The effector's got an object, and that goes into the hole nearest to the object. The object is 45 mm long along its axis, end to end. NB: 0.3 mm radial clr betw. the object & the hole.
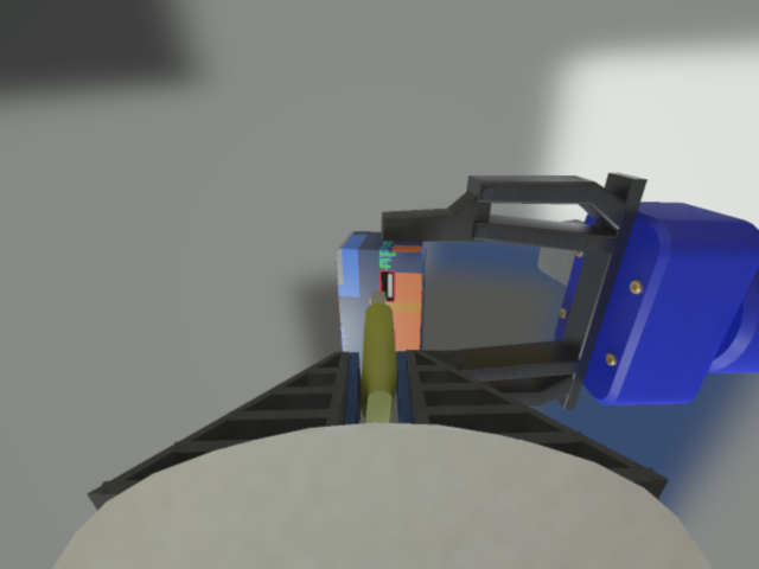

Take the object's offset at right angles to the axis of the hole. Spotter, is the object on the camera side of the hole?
Yes

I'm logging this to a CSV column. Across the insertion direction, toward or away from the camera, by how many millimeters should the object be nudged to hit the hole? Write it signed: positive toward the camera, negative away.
-2

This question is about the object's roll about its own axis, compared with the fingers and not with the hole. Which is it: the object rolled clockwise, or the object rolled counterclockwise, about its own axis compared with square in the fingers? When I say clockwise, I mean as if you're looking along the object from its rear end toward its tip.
clockwise

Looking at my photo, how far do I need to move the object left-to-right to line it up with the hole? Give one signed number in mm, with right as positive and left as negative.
+1 mm

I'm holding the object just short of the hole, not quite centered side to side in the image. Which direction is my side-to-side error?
Leftward.

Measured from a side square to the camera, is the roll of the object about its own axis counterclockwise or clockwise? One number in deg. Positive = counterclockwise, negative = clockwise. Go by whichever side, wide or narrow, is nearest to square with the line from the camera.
-5
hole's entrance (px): [387, 286]
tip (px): [377, 306]
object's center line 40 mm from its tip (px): [378, 395]
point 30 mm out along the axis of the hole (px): [372, 326]
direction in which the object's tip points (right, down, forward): [-0.01, -0.48, 0.88]
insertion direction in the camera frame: [0.17, -0.41, 0.89]
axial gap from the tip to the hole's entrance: 22 mm
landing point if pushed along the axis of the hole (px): [387, 280]
